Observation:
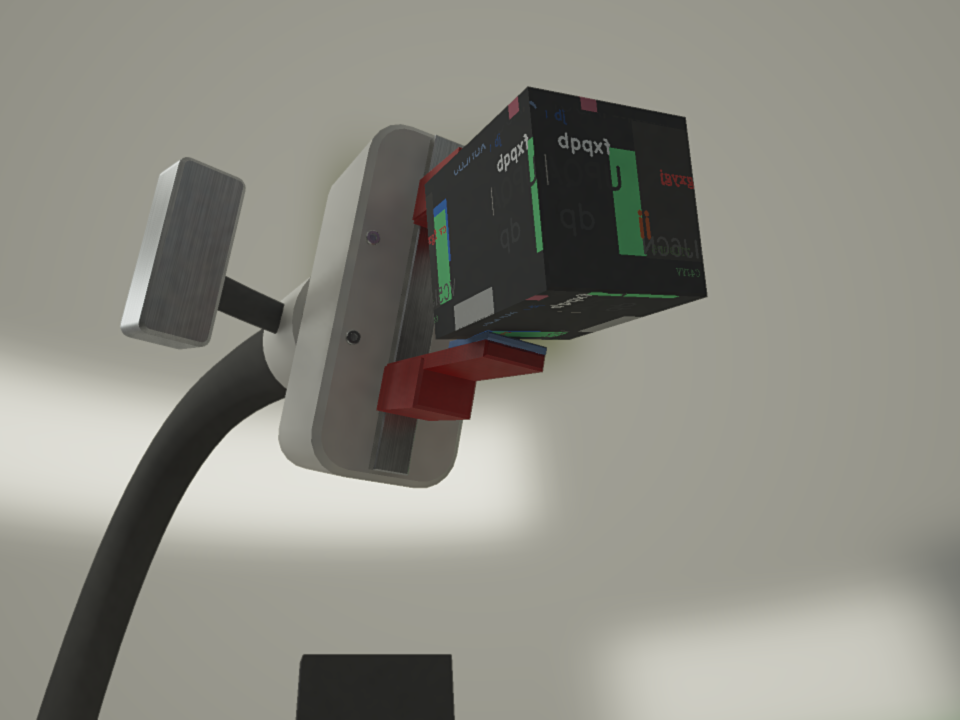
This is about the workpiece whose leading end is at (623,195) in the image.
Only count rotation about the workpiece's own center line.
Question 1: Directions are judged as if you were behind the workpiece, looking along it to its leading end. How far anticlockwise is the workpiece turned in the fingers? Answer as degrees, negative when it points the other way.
-14
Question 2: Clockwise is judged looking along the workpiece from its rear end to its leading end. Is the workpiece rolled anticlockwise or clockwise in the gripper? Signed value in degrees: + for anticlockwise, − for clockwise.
-14
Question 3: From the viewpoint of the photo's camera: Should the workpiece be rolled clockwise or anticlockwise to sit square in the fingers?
Clockwise
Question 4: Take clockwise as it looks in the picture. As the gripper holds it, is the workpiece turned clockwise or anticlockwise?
Anticlockwise
